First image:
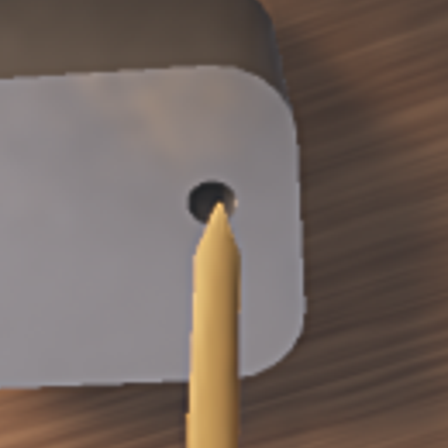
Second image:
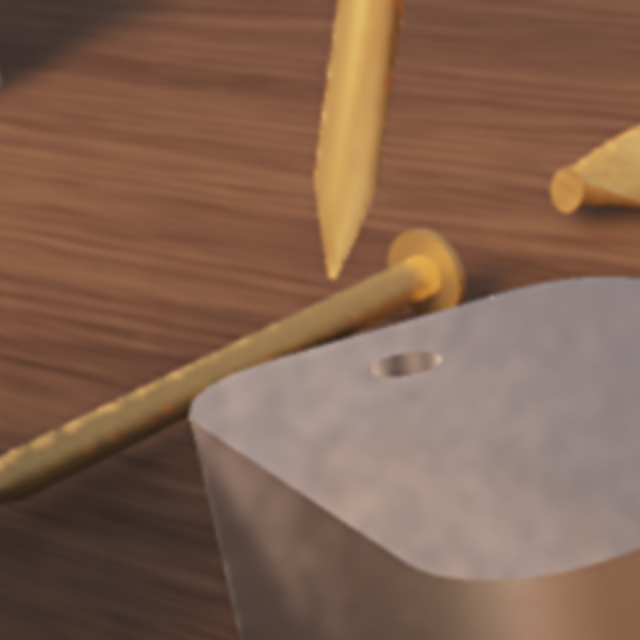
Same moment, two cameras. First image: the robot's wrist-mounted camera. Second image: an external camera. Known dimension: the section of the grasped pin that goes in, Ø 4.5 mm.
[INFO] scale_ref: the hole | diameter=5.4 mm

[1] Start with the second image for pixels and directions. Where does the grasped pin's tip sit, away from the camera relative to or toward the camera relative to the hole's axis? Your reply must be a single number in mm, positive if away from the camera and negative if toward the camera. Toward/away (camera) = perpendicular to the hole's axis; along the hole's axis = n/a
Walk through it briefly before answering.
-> The second image: tip at [332, 276], hole at [405, 364]
The first image: tip at [219, 206], hole at [212, 203]
Let g be the gap along the axis, d the offset away from the second image's camera, and s the offset to the right in the second image
s ≈ -4.0 mm
In the second image it looks 7.2 mm out along the axis: 0.95 g + 0.32 d = 7.2
In the first image it looks 0.8 mm across the axis (right is positive): 0.92 d - 0.38 s = 0.8
Solving: g = 7.8 mm, d = -0.8 mm
Final answer: -0.8
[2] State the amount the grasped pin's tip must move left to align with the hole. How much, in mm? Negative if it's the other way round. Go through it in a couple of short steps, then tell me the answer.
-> Tip at [332, 276], hole at [405, 364]
Gap along the axis ≈ 7.8 mm
Pushed straight in, it lands at [352, 377]
Its miss has a component of 54.2 px left
Scale that way ≈ 13.48 px/mm
Offset = 54.2 / 13.48 = 4.0 mm
Final answer: -4.0
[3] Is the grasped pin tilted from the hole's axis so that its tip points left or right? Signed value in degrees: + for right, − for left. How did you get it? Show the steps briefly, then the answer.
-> Tip at [332, 276]
10 mm back along its center line: [351, 143]
If it were straight, that would be at [306, 143]
The difference has a component of 43.9 px right
At about 14.05 px/mm, that's 43.9 / 14.05 = 3.1 mm
Its rear end leans asin(3.1 / 10) = 18° that way, so its tip points left
Final answer: -18
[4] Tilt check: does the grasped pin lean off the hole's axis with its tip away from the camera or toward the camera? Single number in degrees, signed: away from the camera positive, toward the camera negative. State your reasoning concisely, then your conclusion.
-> If it were straight, the grasped pin would be seen about 74° from end-on
It's seen about 76° from end-on
Its rear end leans 76 - 74 = 2° away from the camera, so its tip points toward the camera
Final answer: -2
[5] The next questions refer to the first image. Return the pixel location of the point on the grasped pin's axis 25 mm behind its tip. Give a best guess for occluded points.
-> [213, 410]
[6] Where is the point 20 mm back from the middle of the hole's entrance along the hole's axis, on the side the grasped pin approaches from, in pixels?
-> [221, 305]
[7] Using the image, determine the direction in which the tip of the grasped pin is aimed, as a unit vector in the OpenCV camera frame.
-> [0.13, -0.64, 0.76]
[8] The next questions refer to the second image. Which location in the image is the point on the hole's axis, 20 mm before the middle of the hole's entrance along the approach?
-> [356, 103]
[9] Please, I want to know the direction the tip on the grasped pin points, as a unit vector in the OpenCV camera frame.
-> [-0.20, 0.92, 0.33]
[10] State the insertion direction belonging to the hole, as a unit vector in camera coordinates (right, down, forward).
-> [0.10, 0.90, 0.43]
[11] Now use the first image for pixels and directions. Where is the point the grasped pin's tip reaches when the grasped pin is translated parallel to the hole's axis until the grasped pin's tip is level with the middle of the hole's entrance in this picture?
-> [216, 169]
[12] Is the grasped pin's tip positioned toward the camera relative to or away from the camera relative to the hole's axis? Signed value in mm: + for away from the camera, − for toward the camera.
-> -4.0
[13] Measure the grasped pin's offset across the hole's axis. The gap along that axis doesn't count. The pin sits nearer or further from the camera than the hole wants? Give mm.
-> Nearer, 4.0 mm.
